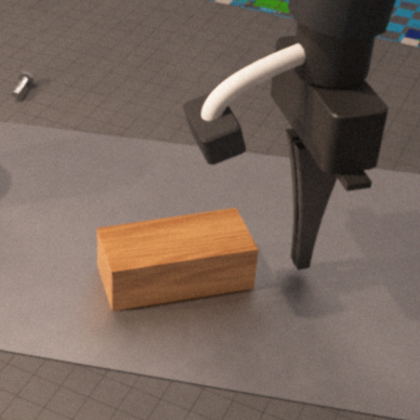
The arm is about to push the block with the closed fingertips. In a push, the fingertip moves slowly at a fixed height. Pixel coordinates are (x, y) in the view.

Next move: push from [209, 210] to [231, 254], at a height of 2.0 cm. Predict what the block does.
It slides, and turns clockwise by about 30° (seen from above).
